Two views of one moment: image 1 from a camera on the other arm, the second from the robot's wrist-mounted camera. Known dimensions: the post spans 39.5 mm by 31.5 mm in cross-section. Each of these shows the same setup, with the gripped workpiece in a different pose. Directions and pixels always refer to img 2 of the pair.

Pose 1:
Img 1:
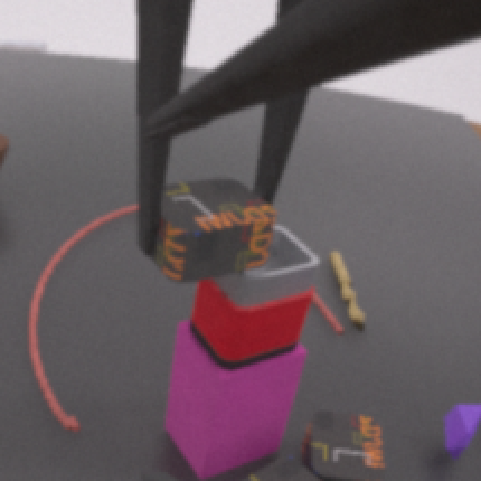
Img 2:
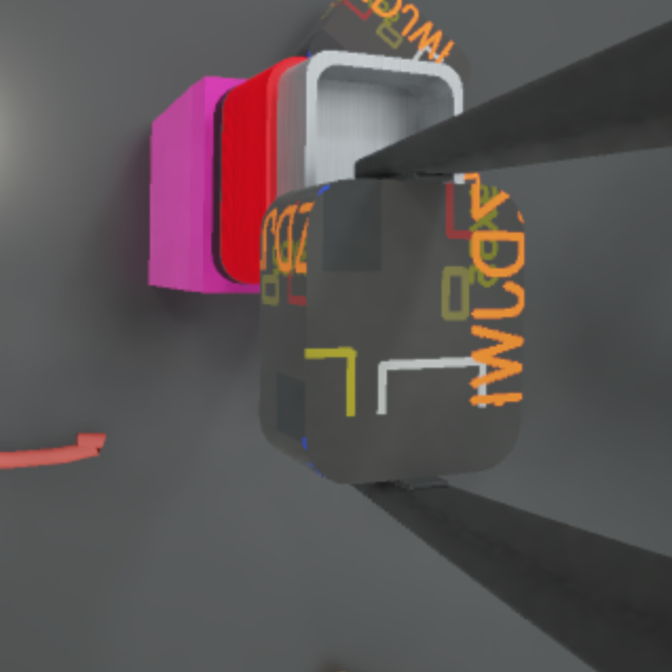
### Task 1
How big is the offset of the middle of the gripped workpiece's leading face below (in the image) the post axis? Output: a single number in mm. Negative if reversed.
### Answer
27
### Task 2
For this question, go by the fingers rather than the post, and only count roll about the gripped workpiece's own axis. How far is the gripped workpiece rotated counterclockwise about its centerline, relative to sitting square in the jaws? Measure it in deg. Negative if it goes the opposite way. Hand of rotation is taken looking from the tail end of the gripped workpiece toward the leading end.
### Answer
0

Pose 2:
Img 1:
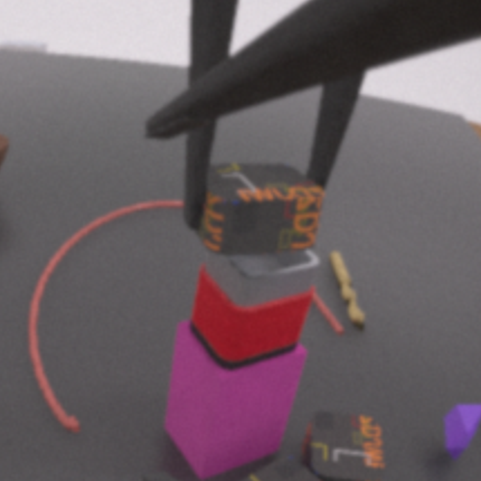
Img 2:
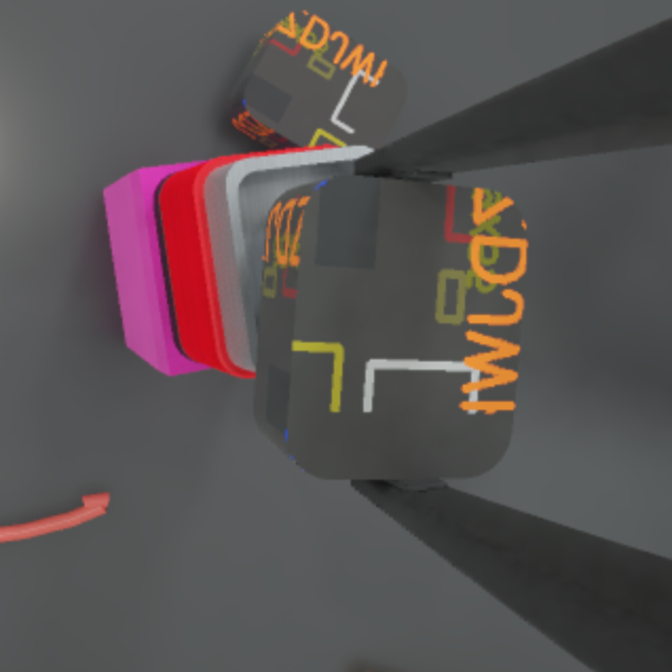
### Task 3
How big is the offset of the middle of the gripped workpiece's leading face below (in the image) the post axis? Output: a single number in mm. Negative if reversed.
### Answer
11
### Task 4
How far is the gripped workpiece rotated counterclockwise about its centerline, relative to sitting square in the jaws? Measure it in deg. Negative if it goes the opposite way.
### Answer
-3

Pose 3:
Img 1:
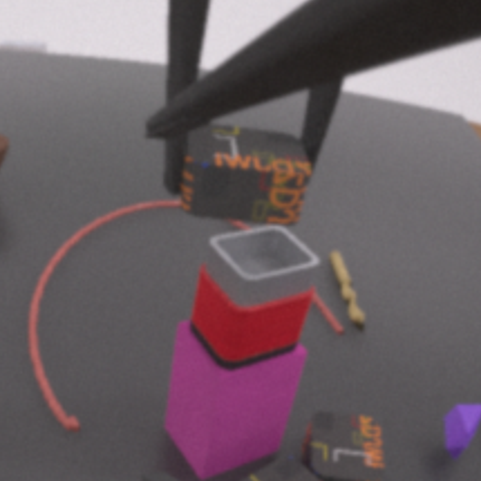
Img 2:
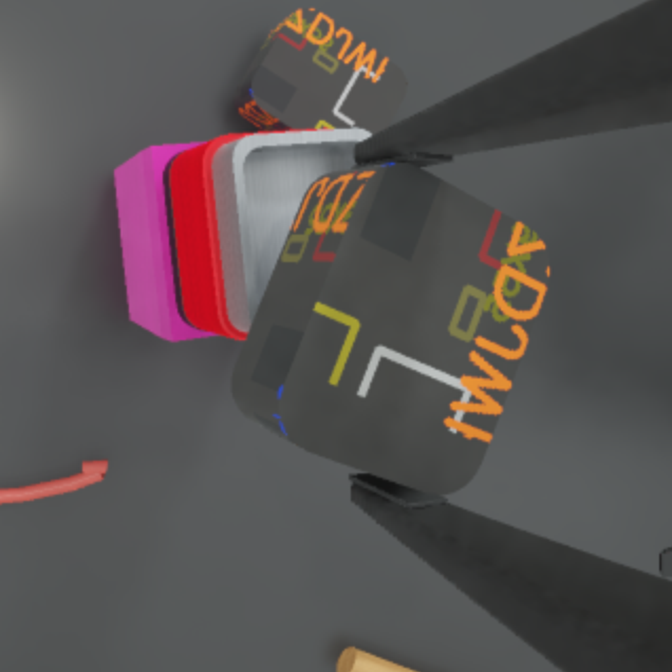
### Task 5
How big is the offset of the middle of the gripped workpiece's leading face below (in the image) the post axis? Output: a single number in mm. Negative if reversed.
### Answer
16
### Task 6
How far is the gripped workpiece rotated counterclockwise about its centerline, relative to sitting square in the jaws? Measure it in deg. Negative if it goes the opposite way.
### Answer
-22

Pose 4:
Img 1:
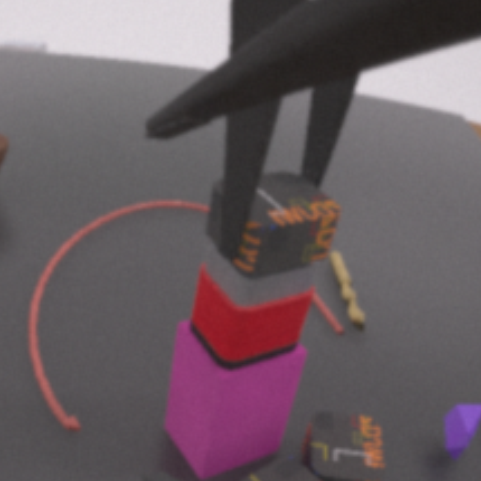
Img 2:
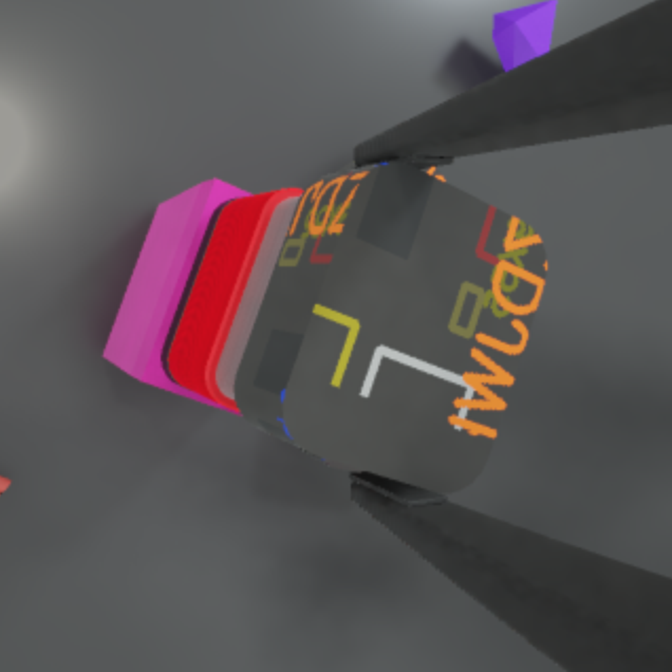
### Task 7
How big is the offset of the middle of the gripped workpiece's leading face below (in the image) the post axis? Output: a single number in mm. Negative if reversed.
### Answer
0
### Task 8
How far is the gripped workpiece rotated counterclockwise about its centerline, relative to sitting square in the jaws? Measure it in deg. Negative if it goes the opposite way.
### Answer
-21
